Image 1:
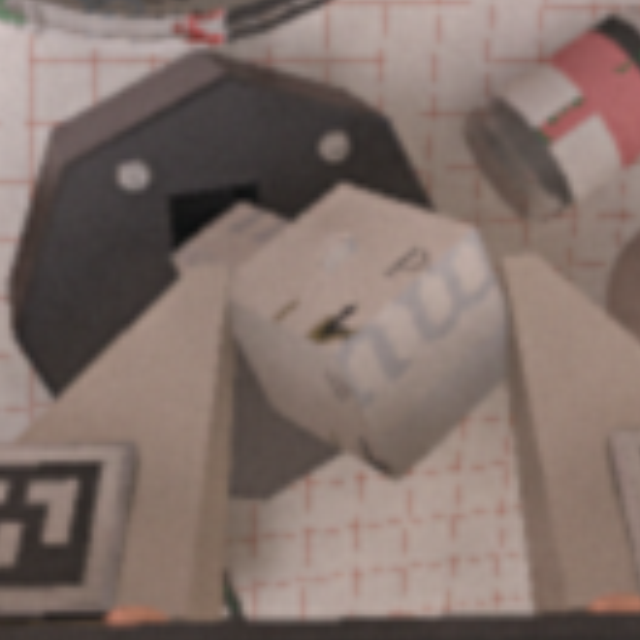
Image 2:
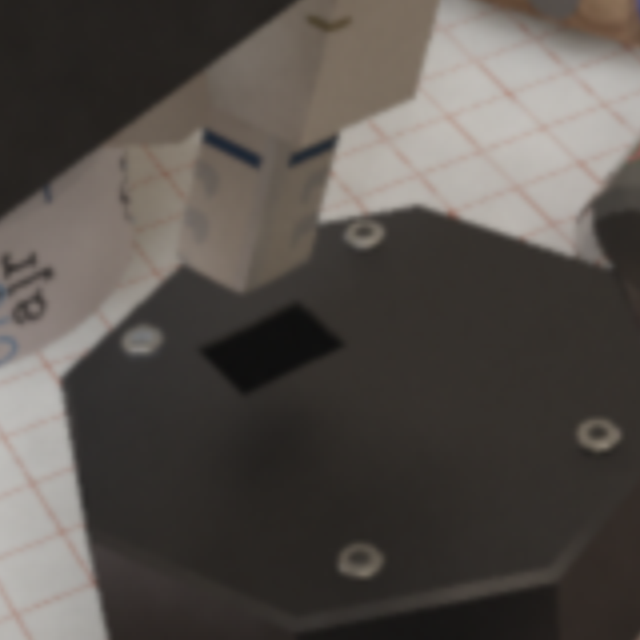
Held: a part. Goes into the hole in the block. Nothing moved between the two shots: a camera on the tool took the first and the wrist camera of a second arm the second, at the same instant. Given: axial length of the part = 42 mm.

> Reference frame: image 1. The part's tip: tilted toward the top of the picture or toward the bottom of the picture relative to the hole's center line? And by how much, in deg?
down, 1°
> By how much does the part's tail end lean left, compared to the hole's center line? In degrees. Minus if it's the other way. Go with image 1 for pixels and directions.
-21
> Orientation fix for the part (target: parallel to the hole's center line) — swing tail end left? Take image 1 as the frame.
yes
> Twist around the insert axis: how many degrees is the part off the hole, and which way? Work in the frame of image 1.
22°, counterclockwise
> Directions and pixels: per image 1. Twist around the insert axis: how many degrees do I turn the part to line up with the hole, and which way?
22°, clockwise
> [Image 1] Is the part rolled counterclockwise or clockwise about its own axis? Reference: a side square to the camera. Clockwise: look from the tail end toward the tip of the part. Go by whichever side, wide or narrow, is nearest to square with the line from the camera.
clockwise
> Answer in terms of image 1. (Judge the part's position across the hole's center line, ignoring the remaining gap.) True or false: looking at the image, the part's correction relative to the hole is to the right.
True
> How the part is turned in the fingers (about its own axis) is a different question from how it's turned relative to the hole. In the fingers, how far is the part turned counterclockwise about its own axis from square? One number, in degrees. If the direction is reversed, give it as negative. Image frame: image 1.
24
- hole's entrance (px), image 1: (216, 221)
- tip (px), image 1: (218, 254)
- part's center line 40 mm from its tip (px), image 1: (423, 349)
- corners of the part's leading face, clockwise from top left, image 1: (172, 256), (238, 204), (262, 253), (198, 305)
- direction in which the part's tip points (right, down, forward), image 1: [-0.60, -0.17, 0.78]
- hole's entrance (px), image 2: (271, 346)
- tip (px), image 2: (241, 261)
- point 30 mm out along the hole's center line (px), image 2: (239, 109)
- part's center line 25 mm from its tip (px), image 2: (294, 34)
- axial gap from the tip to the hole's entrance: 12.5 mm
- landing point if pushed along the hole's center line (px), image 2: (255, 356)
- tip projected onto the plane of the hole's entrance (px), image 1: (200, 226)
